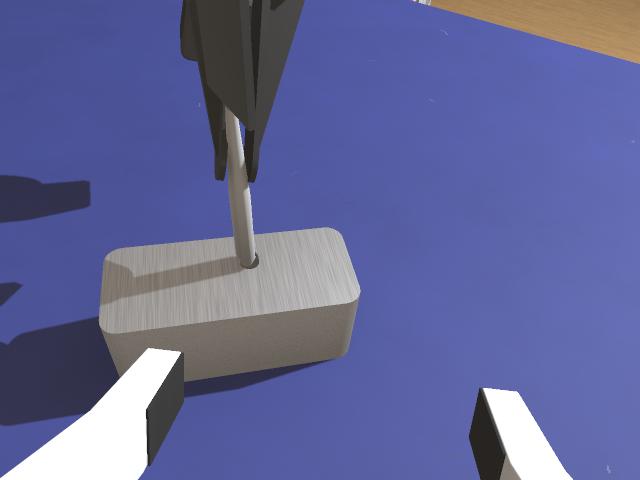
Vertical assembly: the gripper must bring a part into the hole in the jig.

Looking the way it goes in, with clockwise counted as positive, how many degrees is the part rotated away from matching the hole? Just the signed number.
-19.9
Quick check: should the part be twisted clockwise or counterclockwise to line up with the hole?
clockwise
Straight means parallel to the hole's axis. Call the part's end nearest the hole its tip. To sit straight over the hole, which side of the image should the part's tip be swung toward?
Left
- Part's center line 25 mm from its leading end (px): [241, 218]
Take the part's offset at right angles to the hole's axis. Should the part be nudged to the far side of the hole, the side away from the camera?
Yes
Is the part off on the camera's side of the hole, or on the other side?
the camera's side
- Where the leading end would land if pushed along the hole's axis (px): [246, 261]
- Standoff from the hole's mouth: 0.2 mm
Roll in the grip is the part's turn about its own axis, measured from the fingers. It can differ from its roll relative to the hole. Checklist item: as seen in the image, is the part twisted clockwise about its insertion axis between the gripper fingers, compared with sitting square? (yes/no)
No
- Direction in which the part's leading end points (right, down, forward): [-0.04, 0.69, 0.73]
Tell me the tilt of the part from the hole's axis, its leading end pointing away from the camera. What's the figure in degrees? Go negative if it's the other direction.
0.5
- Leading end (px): [246, 261]
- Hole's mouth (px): [249, 259]
